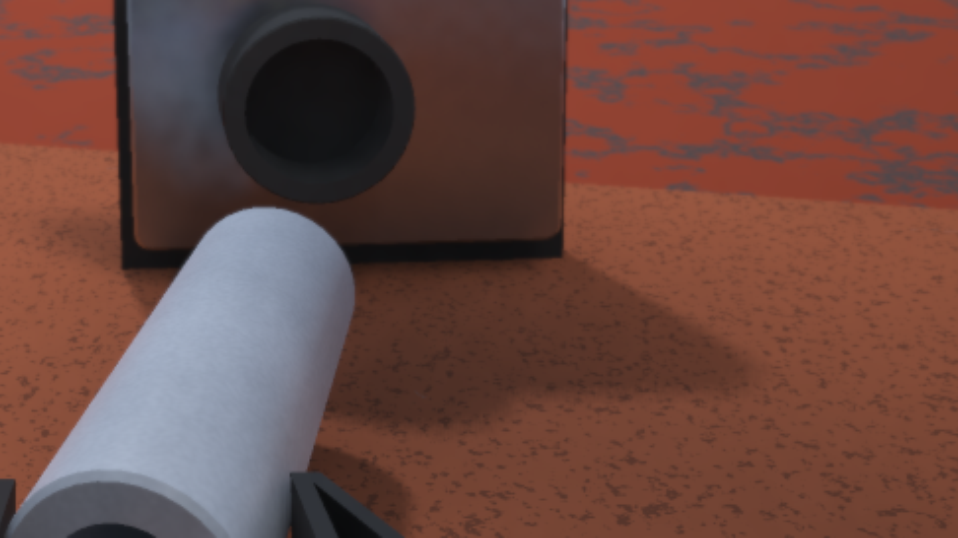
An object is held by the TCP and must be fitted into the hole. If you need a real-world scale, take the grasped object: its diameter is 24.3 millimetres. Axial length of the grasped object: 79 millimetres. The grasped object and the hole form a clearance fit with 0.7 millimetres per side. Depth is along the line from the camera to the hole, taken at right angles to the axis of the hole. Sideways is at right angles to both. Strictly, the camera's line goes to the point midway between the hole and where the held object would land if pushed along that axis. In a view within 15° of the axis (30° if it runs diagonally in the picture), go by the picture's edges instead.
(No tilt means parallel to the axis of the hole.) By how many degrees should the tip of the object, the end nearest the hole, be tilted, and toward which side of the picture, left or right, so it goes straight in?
14° to the left
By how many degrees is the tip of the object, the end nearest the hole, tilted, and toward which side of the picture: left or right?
14° to the right
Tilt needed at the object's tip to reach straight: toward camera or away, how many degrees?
Toward, 6°
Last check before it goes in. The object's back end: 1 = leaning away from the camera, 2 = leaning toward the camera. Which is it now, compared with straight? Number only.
2
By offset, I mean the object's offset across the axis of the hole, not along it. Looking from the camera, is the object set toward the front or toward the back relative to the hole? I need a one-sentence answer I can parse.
It is set toward the back.
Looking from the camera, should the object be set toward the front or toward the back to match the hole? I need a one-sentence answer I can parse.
It should be set toward the front.
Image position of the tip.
(270, 288)
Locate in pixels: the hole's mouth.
(319, 111)
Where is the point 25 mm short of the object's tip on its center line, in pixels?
(237, 357)
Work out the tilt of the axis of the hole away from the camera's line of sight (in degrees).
16
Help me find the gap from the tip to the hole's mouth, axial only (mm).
40.1
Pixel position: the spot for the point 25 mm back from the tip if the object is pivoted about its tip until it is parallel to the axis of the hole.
(291, 362)
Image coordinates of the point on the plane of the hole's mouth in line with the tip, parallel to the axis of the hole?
(247, 202)
